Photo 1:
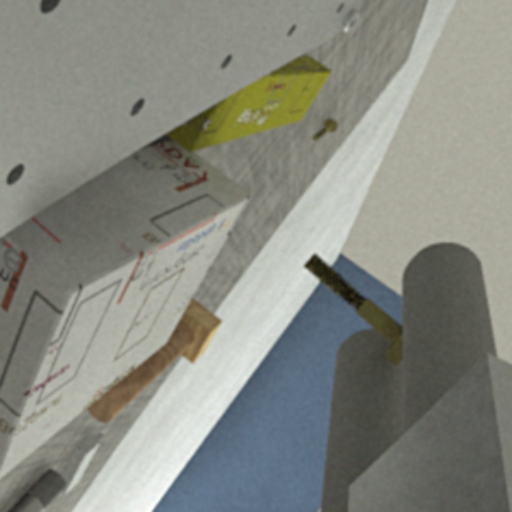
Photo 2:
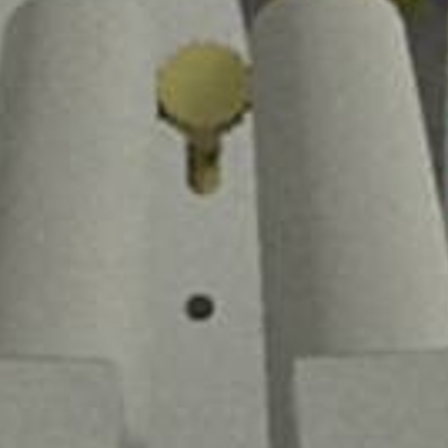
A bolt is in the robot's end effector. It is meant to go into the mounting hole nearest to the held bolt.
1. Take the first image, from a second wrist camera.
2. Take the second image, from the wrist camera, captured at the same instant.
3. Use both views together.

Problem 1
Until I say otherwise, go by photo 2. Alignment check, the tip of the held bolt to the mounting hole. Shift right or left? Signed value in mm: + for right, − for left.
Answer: -2
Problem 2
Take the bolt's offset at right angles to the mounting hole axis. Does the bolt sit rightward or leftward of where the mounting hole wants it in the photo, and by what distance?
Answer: Rightward, 2 mm
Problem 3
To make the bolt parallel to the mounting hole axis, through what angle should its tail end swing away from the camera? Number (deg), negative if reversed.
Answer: +5
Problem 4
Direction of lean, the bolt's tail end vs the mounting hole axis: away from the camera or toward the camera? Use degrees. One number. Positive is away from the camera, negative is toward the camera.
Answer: -5
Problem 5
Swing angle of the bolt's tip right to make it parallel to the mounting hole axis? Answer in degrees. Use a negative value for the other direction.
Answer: +3
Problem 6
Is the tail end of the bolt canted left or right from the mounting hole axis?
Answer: Right
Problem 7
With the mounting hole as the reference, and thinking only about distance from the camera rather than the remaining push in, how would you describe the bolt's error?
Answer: Closer to the camera than the target
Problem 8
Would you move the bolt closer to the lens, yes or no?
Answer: No
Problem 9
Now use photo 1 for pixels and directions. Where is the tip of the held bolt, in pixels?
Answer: (309, 259)
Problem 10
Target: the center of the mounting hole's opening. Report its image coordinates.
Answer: (137, 107)
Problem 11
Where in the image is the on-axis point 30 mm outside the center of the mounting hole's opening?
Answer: (287, 218)
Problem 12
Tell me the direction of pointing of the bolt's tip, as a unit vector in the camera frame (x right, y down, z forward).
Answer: [-0.76, -0.64, 0.10]
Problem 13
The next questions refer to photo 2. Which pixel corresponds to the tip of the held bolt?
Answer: (203, 180)
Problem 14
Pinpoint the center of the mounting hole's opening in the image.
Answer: (199, 307)
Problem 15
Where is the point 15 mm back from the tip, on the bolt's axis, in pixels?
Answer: (204, 108)
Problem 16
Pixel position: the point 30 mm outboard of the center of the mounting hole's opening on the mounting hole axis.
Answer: (182, 190)
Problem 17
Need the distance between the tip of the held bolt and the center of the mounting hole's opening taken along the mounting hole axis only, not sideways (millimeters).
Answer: 36 mm
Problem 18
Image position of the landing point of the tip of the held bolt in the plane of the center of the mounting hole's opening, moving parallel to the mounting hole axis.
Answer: (219, 325)
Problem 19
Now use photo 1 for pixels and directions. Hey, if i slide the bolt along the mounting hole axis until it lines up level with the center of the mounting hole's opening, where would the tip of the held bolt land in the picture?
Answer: (124, 121)
